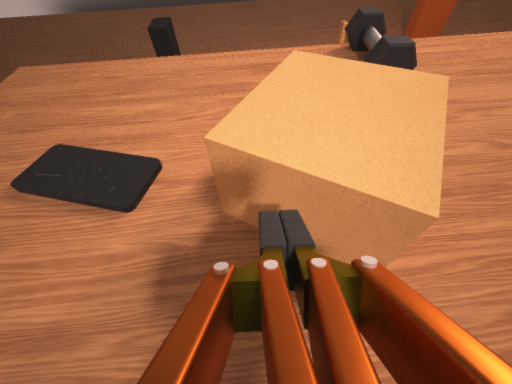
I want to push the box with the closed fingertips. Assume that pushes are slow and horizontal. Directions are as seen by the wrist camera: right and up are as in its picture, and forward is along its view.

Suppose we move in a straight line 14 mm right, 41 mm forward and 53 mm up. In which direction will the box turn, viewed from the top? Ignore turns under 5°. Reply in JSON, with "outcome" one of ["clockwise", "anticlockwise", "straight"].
{"outcome": "clockwise"}

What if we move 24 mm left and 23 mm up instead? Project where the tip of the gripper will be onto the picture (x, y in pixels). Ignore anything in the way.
(232, 185)

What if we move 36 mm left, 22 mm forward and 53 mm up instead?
(218, 139)
